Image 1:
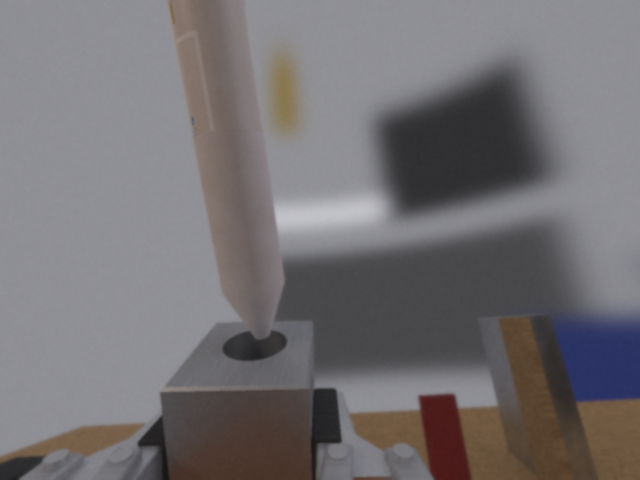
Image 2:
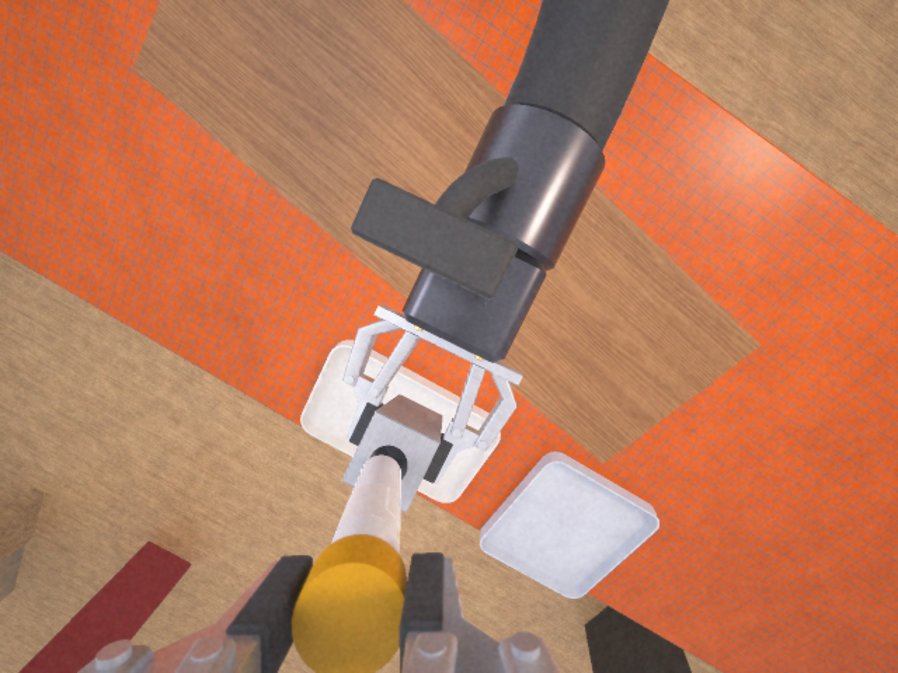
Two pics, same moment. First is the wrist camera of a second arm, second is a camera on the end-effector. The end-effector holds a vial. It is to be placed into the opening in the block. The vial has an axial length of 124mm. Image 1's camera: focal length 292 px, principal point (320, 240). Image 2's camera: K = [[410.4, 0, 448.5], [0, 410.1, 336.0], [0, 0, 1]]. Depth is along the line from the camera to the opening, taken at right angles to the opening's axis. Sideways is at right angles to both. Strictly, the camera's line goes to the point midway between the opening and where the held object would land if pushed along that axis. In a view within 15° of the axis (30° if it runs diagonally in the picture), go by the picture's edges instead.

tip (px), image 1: (262, 335)
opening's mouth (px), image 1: (255, 343)
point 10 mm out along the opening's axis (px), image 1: (253, 313)
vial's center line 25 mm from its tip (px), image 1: (249, 260)
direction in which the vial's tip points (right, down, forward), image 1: [0.11, 0.97, 0.20]
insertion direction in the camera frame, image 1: [0.02, 0.99, 0.15]
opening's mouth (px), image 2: (387, 465)
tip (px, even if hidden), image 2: (382, 466)
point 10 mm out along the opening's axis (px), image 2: (384, 470)
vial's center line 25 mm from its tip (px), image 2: (379, 481)
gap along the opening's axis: 2 mm
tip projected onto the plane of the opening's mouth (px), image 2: (383, 465)
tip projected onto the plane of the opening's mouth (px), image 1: (262, 341)
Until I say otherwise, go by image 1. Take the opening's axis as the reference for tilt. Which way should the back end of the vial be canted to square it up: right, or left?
It should be canted right.
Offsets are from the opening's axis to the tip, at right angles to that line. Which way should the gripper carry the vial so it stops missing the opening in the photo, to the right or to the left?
It should carry it to the left.
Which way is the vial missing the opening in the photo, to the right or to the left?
It's missing it to the right.
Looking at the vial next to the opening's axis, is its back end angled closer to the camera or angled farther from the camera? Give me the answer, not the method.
closer
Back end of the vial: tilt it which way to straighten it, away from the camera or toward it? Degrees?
Away from the camera, 2°
